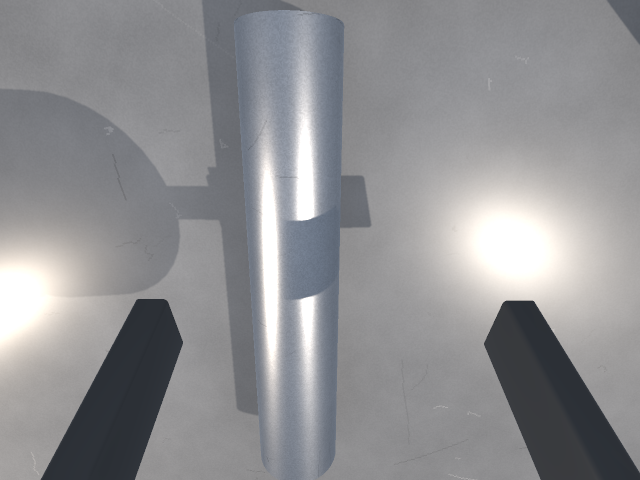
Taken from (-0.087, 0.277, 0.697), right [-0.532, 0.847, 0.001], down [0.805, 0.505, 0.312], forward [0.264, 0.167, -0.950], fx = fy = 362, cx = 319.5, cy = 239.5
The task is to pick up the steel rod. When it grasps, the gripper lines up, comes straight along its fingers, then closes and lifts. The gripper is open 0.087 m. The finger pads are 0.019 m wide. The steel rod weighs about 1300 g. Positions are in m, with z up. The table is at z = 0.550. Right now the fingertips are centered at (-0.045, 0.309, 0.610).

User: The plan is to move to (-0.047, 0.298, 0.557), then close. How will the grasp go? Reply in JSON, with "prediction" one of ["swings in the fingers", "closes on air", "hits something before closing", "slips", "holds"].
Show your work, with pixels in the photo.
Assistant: Open fingertips: (203, 239) and (417, 239)
Their height above the table: 0.007 m
Way in: clear.
The fingers overlap it by 0.033 m from their tips.
Width at the pads: 0.034 m
Once gripped, the pads press on it head-on.
Weight: about 1300 g
Center of mass: (294, 277)
The pads can hold that.
Answer: {"prediction": "holds"}
